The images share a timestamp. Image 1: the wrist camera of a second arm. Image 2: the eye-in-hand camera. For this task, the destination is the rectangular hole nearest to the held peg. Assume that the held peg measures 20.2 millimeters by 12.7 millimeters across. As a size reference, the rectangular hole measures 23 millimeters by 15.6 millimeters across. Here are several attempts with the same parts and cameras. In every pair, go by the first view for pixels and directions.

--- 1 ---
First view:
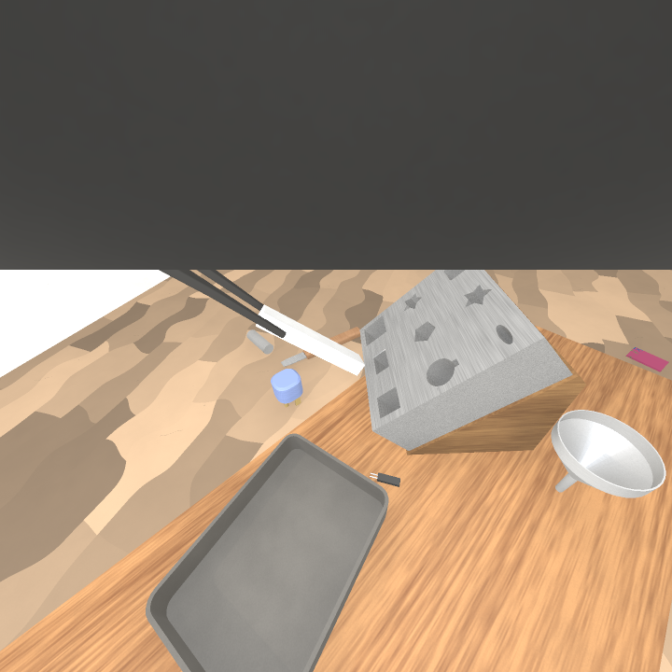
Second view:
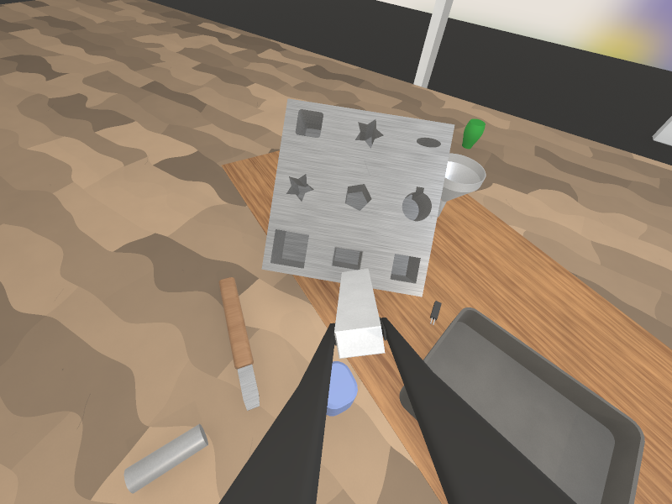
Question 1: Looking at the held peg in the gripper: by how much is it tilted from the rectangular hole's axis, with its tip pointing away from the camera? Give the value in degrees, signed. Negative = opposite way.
-4

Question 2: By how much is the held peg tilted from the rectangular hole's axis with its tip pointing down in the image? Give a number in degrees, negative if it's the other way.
-7

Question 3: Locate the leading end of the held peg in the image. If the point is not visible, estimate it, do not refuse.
(358, 365)

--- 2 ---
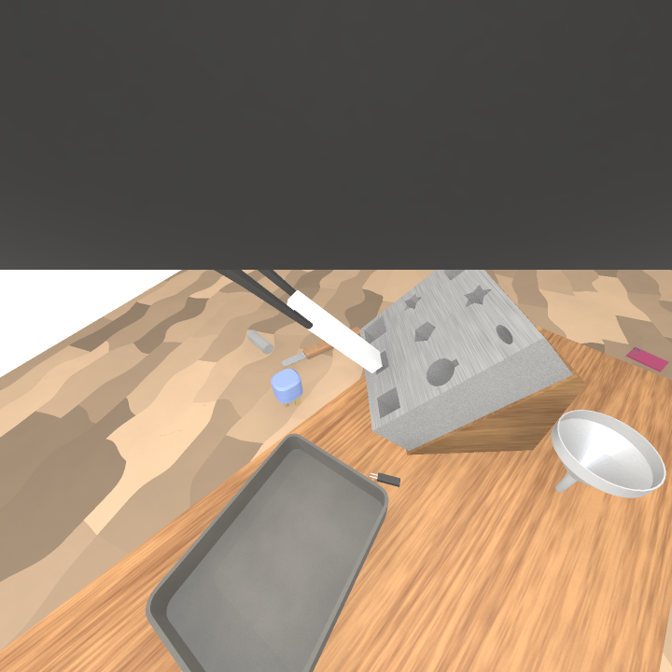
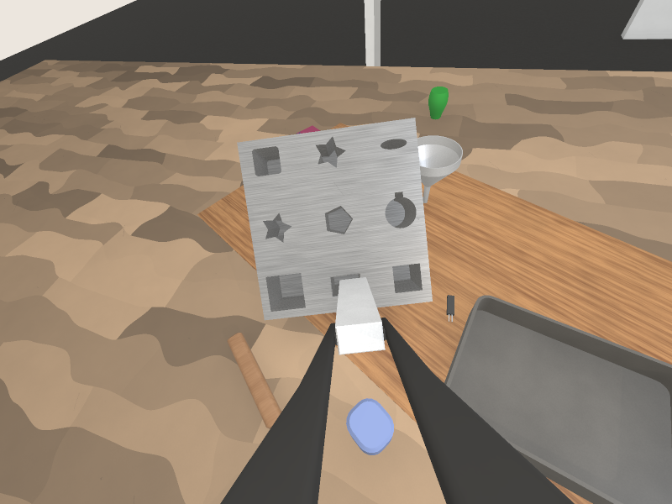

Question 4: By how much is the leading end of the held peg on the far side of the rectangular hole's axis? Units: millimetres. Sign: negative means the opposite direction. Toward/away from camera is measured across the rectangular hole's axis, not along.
-5.2

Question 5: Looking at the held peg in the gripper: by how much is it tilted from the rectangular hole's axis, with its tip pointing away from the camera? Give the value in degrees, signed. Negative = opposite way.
0

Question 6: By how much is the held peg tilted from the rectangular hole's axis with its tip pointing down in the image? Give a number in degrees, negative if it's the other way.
0

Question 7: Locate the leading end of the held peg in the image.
(376, 362)
